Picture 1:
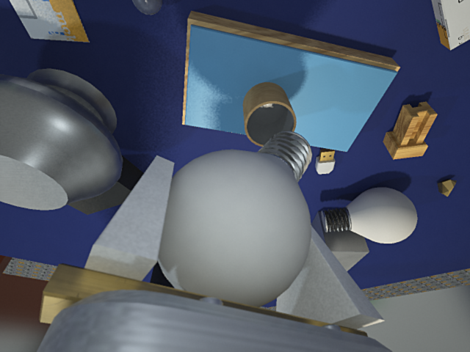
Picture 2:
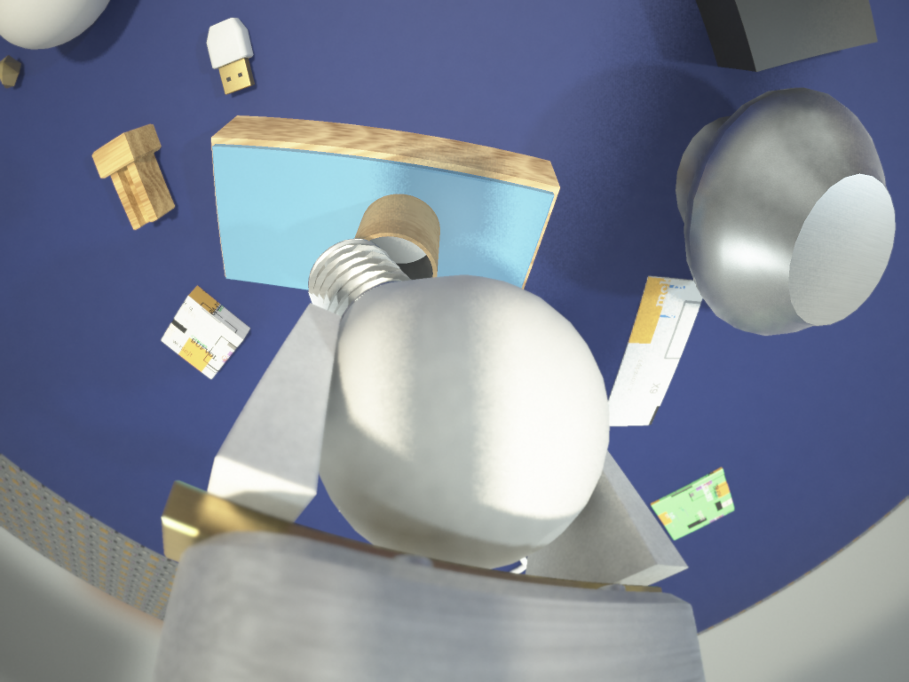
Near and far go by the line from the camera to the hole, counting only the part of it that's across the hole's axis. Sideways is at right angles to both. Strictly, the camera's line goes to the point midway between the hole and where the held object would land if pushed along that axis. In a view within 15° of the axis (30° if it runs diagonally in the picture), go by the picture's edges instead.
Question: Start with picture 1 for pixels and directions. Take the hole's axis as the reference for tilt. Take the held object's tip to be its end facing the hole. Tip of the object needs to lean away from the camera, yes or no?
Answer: No

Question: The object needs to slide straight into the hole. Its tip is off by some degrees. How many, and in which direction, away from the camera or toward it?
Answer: 13 degrees, away from the camera.

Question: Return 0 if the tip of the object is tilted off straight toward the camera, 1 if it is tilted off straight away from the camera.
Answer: 1

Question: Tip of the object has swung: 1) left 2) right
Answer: 2

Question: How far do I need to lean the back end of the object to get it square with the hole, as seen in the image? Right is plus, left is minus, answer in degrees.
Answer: 30°

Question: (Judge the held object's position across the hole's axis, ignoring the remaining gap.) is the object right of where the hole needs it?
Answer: yes

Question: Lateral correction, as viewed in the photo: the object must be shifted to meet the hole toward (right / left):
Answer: Left

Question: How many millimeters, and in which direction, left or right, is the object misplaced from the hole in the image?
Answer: 6.8 mm, right

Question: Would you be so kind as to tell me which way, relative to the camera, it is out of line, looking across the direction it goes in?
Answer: Away from the camera
